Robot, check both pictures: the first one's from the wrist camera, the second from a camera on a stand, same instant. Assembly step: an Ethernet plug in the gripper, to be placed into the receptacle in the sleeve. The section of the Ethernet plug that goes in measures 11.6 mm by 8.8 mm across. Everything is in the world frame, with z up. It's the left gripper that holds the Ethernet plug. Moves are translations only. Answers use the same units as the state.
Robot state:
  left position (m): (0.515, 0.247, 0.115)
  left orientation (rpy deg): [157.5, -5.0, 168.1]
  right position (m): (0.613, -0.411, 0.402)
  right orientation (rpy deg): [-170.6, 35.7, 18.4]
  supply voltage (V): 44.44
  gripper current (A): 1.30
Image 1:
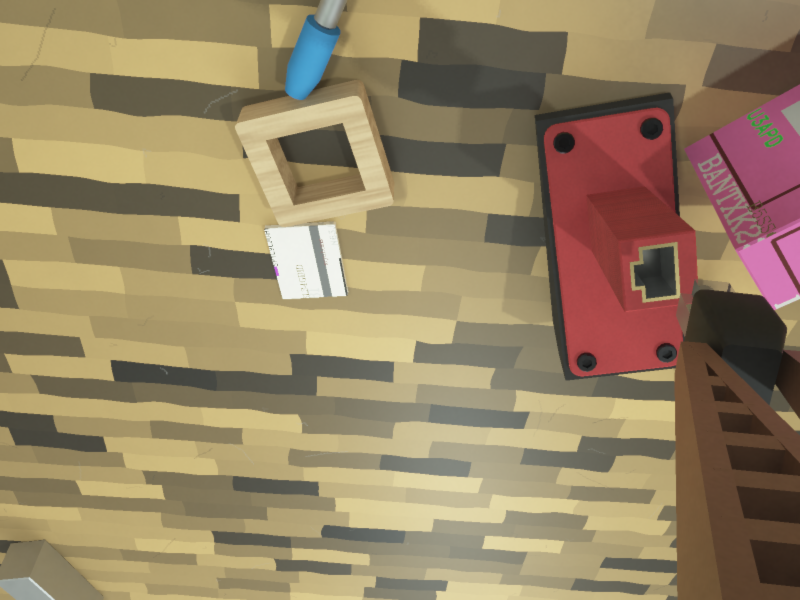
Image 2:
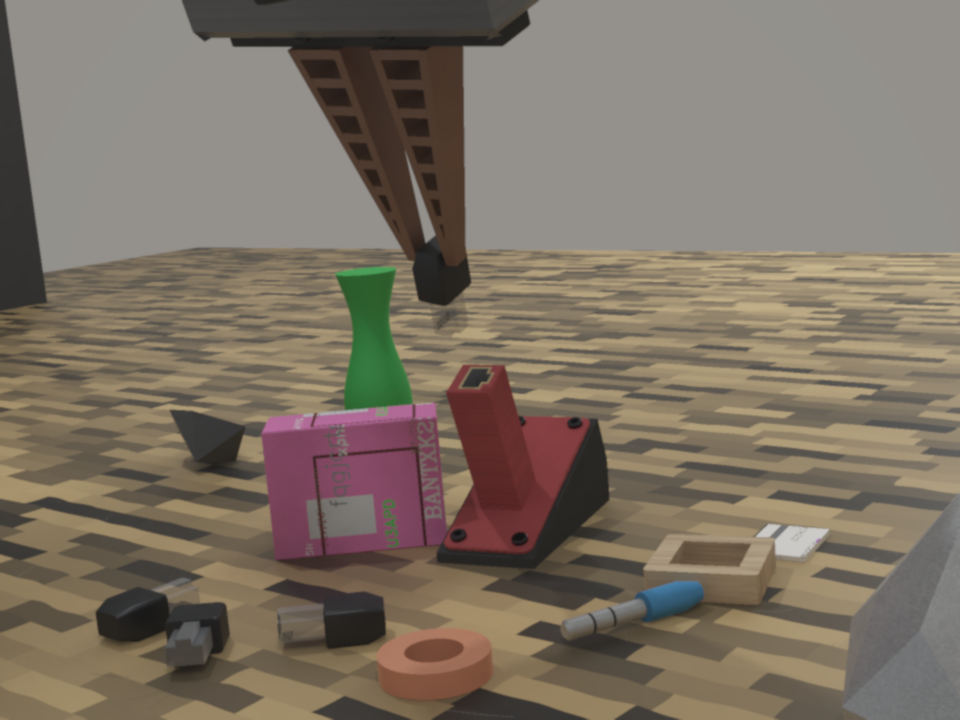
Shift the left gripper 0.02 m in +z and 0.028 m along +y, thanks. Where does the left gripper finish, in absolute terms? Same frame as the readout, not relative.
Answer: (0.515, 0.275, 0.135)
